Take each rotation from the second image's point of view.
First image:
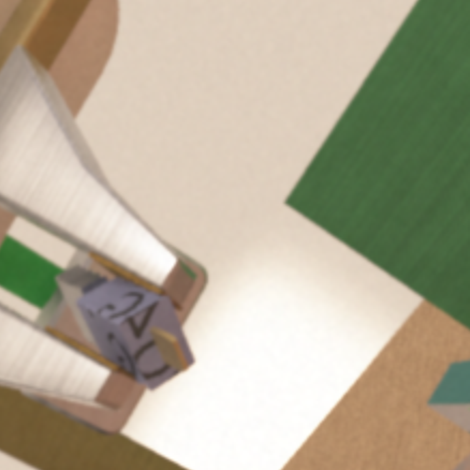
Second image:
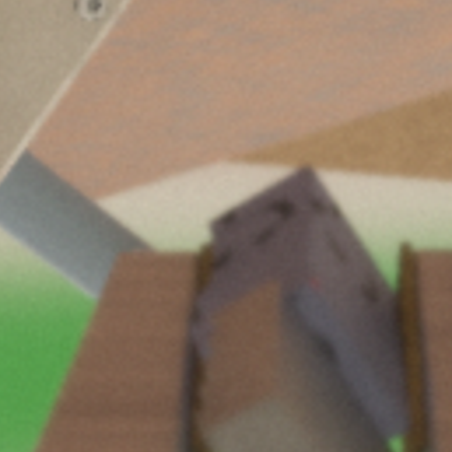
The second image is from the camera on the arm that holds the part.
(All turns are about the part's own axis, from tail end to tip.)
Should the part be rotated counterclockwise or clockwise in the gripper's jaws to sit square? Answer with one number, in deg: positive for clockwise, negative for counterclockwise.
31
